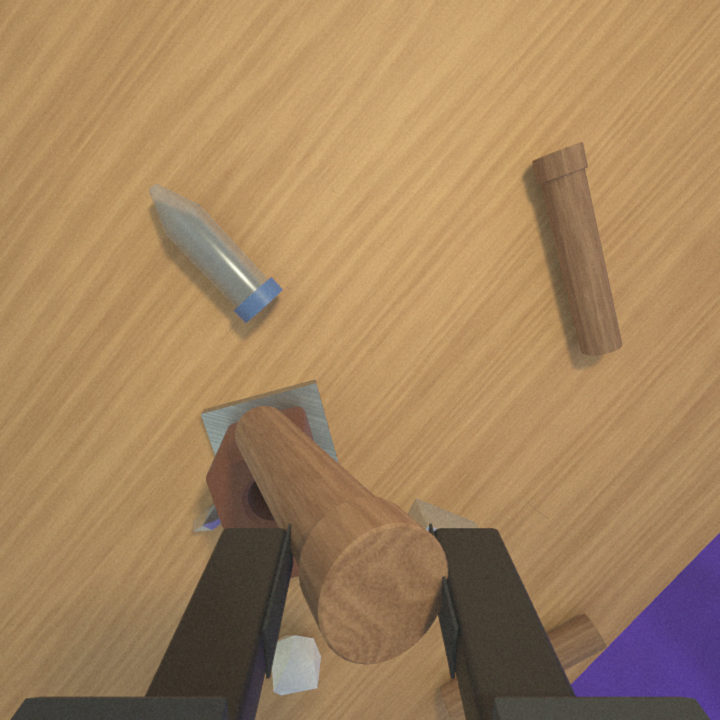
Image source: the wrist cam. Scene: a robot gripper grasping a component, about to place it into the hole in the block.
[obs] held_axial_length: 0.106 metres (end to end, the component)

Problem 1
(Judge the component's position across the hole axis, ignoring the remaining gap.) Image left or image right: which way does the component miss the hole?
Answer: Image left
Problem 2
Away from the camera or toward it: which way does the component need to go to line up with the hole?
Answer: away
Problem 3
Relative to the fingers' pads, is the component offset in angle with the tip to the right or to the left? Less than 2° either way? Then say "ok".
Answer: left
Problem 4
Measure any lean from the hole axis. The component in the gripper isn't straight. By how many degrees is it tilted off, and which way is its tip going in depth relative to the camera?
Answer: 9°, tip away from the camera
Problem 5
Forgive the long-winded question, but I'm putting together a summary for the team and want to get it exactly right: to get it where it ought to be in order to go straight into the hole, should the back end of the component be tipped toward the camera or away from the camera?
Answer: Away
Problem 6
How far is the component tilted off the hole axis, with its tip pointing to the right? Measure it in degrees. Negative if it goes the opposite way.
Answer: -15
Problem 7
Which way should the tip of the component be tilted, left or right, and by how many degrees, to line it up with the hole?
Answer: Right, 15 degrees
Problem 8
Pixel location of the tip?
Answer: [262, 432]
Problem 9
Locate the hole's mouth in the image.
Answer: [274, 499]
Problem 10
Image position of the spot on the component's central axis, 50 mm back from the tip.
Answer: [297, 477]
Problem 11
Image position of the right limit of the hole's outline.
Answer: [300, 502]
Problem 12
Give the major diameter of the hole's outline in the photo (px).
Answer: 54 px
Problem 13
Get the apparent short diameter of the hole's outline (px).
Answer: 48 px
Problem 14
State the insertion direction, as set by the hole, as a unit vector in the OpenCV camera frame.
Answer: [-0.13, -0.21, 0.97]
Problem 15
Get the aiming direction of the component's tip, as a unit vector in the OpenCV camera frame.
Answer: [-0.39, -0.09, 0.91]
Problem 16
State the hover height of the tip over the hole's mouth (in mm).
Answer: 11.5 mm
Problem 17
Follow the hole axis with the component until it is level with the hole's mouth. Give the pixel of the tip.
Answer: [265, 421]
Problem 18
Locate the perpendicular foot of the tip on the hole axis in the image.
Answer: [272, 514]
